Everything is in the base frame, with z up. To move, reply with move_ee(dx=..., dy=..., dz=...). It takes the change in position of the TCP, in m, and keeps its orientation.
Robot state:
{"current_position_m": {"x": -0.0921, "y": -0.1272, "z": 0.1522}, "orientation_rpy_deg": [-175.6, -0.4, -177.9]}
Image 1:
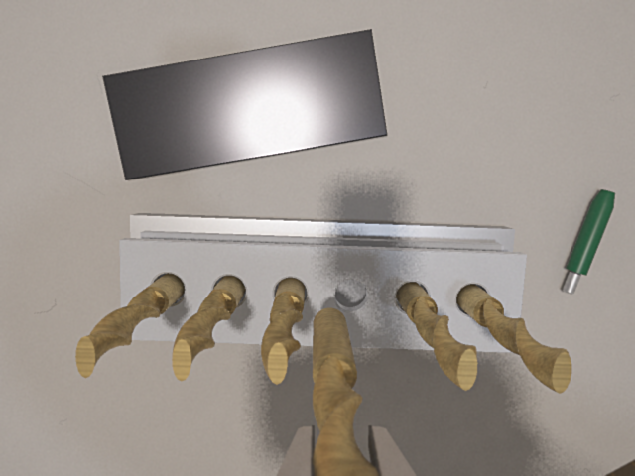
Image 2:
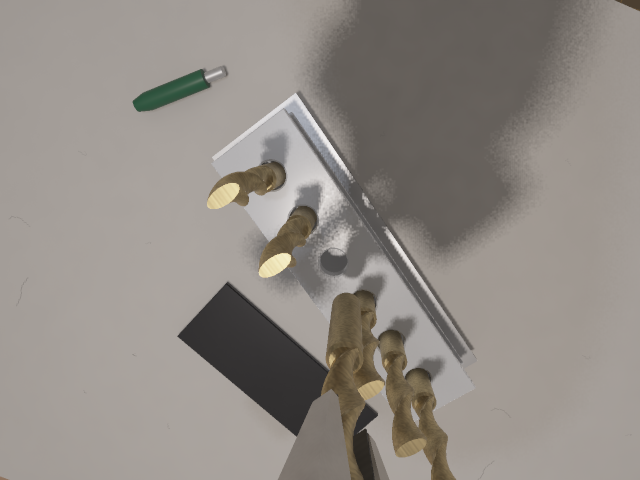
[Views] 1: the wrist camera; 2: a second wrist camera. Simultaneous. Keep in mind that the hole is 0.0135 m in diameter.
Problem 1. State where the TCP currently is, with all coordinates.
{"x": -0.0921, "y": -0.1272, "z": 0.1522}
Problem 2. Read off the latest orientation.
[-175.6, -0.4, -177.9]
